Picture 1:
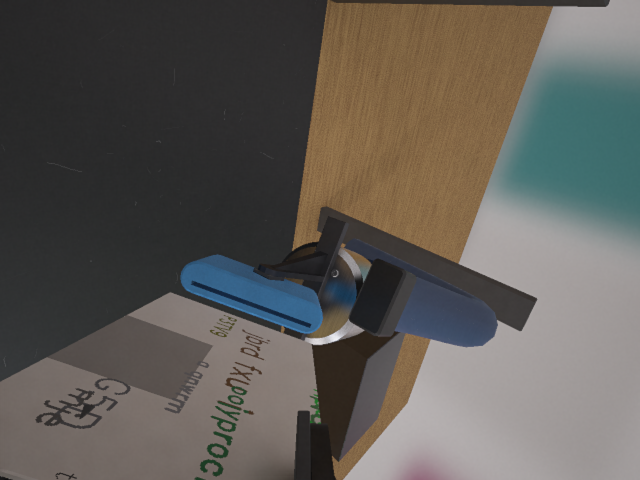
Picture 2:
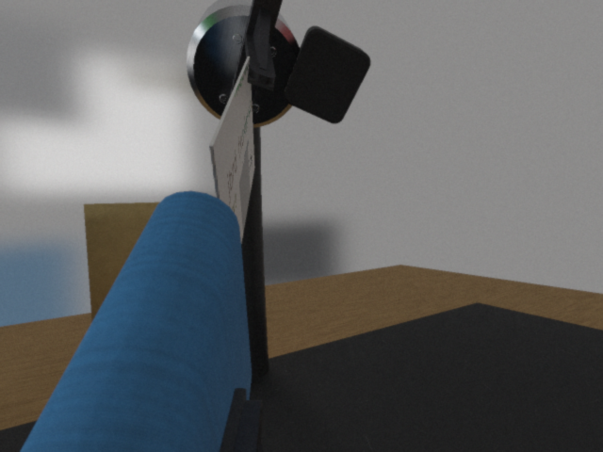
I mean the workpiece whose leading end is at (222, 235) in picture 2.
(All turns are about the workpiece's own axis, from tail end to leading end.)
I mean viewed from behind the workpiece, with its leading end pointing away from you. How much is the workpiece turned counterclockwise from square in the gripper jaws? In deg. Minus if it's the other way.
-18
